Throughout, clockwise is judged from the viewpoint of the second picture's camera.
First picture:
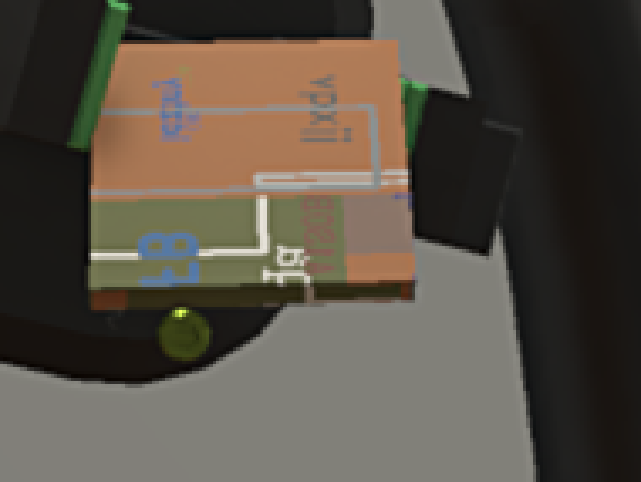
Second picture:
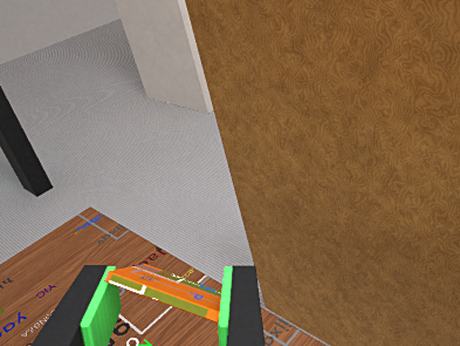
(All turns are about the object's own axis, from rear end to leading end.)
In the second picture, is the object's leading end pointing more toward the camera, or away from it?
away

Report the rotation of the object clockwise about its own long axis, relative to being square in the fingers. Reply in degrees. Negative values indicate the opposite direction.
19
